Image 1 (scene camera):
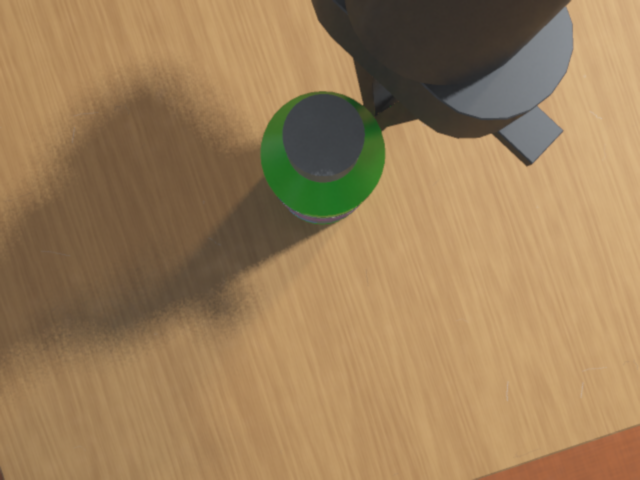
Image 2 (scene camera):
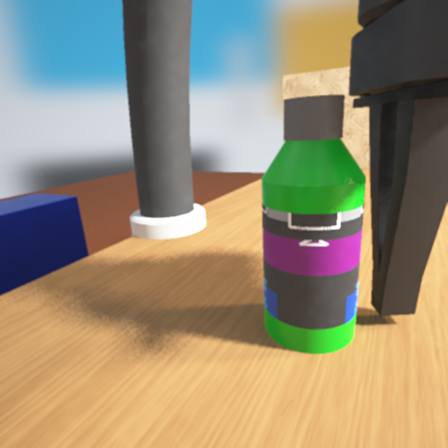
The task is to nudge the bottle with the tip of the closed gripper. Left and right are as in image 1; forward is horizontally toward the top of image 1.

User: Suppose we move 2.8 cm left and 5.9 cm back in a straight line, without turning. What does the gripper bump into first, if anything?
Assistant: The bottle
